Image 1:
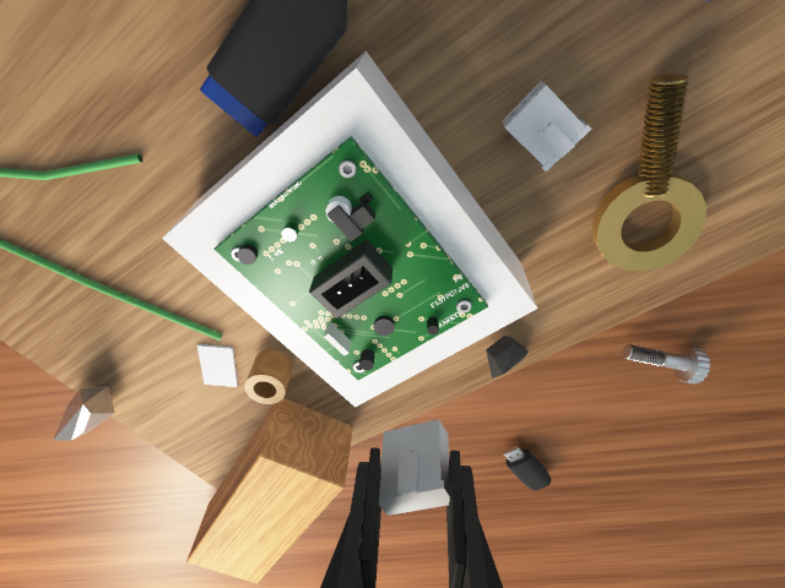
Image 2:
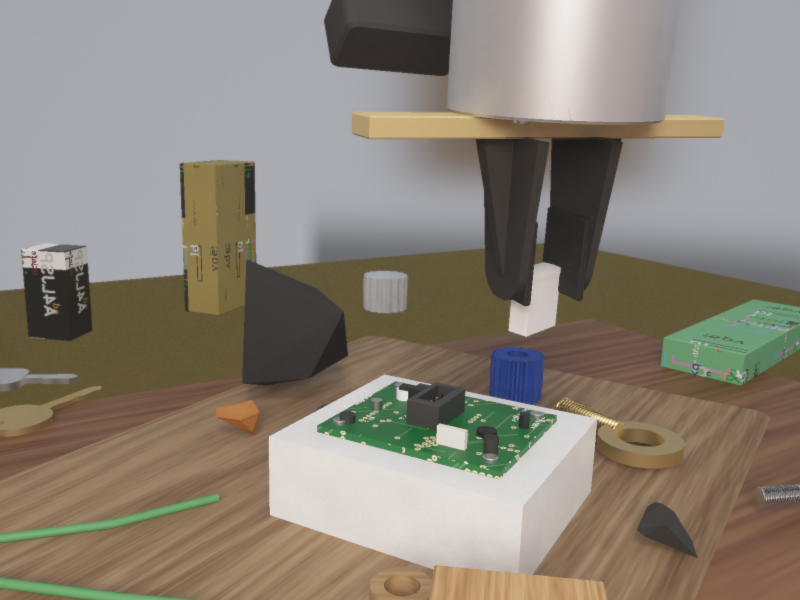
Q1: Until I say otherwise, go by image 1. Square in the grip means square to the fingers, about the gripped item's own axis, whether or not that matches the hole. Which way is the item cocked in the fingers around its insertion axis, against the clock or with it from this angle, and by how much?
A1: Against the clock, 22.6°

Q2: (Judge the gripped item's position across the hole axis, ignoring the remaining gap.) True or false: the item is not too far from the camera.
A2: False

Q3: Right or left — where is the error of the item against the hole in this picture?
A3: Right

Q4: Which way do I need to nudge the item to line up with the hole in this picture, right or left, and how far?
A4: Left, 21.2 mm

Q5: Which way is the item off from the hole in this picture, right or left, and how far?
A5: Right, 21.2 mm

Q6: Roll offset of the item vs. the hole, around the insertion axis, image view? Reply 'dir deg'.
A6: cw 14.7

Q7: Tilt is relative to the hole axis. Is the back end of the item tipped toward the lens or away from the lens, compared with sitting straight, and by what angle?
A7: Away from the lens, 4.3°
